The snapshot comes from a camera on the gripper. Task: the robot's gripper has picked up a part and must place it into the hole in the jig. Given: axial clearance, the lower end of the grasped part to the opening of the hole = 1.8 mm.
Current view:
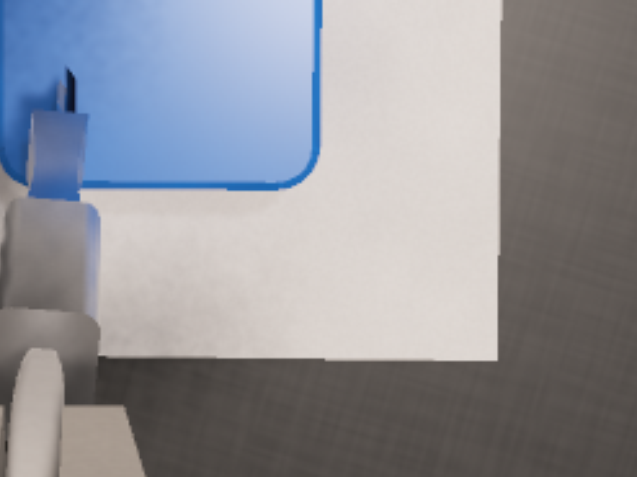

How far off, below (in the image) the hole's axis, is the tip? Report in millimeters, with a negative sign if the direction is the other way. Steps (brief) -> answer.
Tip at (60, 103), hole at (71, 96)
Gap along the axis ≈ 1.8 mm
Pushed straight in, it lands at (61, 101)
Its miss has a component of 5.2 px toward the bottom of the picture
Scale that way ≈ 7.45 px/mm
Offset = 5.2 / 7.45 = 0.7 mm
Answer: 0.7
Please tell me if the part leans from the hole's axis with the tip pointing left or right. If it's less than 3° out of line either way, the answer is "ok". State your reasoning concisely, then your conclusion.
Tip at (60, 103)
50 mm back along its center line: (48, 270)
If it were straight, that would be at (32, 161)
The difference has a component of 14.5 px right
At about 10.01 px/mm, that's 14.5 / 10.01 = 1.4 mm
Its back end leans asin(1.4 / 50) = 2° that way, so its tip points left
Answer: ok
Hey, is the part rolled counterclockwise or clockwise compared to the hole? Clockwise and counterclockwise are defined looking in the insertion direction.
Clockwise
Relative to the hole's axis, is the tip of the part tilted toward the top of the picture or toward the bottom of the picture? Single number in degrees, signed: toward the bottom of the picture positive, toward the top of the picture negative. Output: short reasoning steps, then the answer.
Tip at (60, 103)
50 mm back along its center line: (48, 270)
If it were straight, that would be at (32, 161)
The difference has a component of 110.6 px toward the bottom of the picture
At about 9.98 px/mm, that's 110.6 / 9.98 = 11.1 mm
Its back end leans asin(11.1 / 50) = 13° that way, so its tip points toward the top of the picture
Answer: -13
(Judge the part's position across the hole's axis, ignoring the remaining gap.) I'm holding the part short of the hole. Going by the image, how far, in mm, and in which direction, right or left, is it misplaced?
1.3 mm, left
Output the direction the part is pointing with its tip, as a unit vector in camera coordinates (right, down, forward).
[0.00, -0.25, 0.97]
